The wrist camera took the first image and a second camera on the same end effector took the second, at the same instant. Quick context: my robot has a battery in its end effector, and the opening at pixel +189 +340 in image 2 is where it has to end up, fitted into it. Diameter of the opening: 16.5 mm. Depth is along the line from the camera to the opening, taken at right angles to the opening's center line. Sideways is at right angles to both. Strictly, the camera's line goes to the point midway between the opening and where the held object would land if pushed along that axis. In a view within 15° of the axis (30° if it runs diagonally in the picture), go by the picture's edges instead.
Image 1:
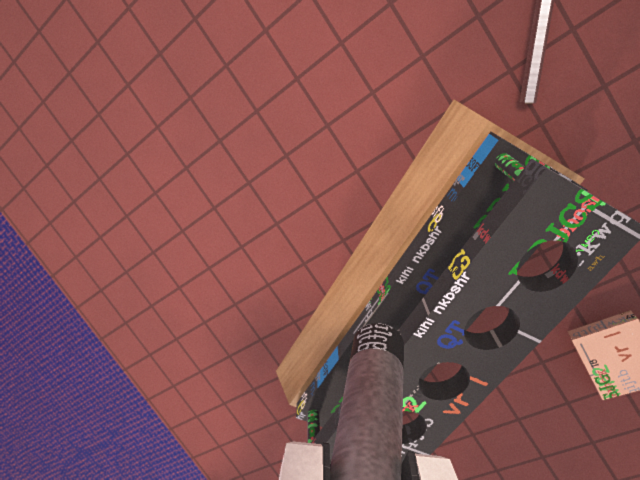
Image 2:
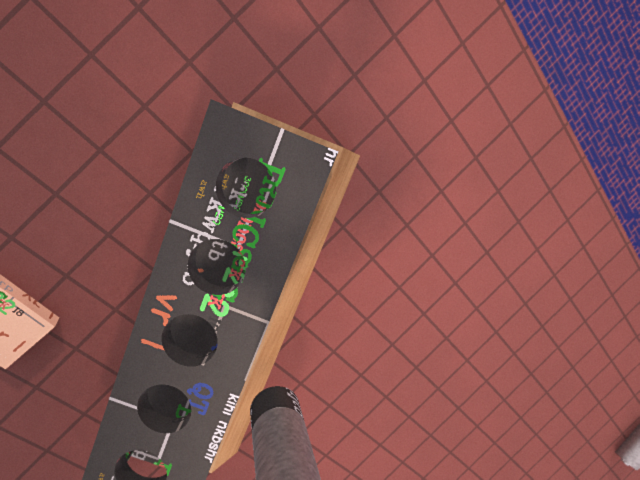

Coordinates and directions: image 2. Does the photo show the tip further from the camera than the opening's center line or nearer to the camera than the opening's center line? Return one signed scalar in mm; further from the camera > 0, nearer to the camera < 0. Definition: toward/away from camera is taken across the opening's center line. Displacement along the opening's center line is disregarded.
7.3
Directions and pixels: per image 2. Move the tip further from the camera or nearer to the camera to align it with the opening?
Nearer
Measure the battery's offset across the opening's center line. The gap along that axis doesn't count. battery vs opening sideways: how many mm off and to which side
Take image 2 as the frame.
30.3 mm, right
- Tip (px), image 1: (378, 343)
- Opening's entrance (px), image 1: (444, 381)
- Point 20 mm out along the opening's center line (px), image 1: (463, 435)
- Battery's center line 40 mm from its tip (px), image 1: (365, 468)
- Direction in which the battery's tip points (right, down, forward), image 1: [0.18, -0.43, 0.88]
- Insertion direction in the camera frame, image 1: [-0.02, -0.46, 0.89]
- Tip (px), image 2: (274, 407)
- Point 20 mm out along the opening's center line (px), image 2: (165, 374)
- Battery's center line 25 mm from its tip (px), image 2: (285, 468)
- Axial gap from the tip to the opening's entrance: 5.4 mm
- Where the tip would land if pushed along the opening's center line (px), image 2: (276, 397)
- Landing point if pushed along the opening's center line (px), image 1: (375, 330)
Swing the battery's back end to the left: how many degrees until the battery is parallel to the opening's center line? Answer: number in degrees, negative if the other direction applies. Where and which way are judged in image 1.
-11
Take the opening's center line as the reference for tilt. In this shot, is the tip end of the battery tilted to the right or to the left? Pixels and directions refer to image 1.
It's tilted to the right.
